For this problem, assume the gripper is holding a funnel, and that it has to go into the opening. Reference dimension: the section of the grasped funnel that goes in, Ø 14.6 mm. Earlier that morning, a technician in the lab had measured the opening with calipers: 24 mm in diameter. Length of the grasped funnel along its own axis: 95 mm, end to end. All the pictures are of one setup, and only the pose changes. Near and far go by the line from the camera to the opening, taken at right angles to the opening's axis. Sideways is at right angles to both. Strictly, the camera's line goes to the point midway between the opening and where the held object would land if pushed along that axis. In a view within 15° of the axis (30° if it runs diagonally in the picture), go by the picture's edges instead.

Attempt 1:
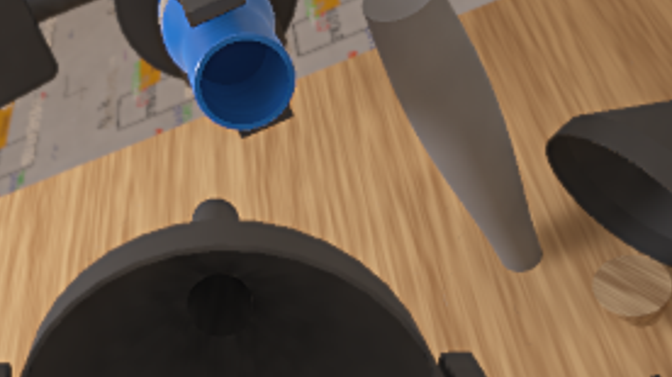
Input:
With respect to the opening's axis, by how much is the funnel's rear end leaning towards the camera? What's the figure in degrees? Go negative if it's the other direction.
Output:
+9.4
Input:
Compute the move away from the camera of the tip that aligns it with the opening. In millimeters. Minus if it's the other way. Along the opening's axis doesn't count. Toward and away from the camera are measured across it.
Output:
-20.4

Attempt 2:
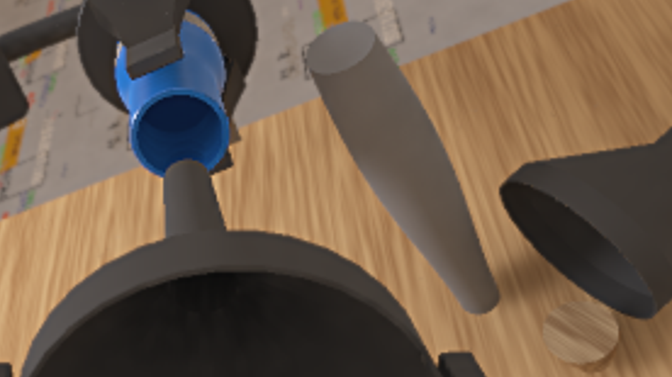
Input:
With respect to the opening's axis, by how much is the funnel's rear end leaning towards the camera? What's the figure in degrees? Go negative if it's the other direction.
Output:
0.0
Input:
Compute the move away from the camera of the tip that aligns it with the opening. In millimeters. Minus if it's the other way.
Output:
0.0

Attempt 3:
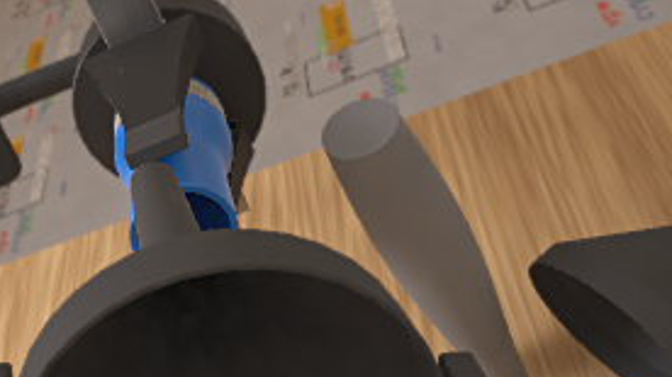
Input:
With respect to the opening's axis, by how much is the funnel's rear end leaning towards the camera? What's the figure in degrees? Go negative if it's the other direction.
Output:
-0.6
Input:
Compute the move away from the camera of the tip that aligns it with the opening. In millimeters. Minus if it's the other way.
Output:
+15.1

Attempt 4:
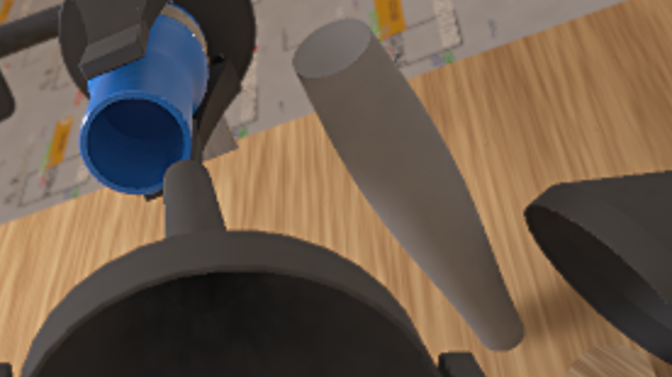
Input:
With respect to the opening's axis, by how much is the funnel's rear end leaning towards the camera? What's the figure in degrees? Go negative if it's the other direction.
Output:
+0.5
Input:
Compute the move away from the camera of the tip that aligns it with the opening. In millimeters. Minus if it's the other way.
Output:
-7.6

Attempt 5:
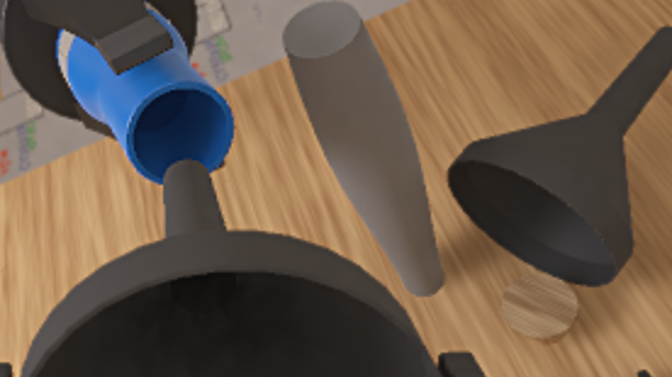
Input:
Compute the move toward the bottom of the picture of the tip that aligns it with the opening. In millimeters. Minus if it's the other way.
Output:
-10.8

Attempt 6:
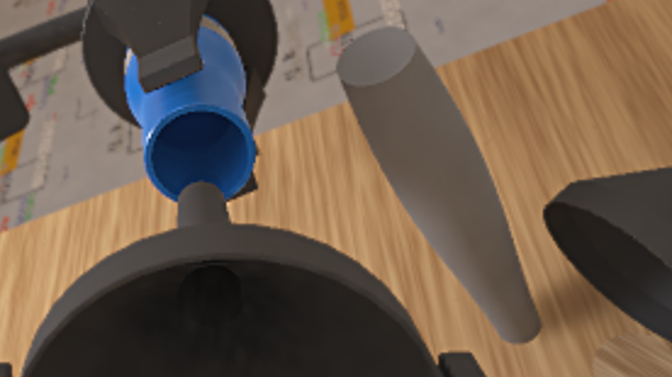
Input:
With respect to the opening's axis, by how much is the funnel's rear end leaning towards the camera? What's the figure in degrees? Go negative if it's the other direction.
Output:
+4.3
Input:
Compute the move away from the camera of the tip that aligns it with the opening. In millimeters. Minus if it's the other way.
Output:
-10.6

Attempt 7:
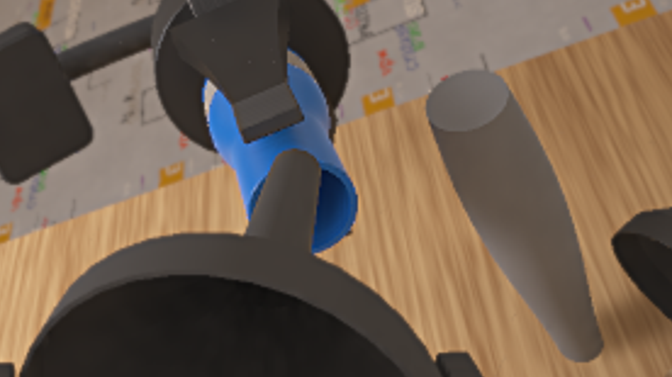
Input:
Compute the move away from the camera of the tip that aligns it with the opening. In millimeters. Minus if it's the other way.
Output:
+13.7
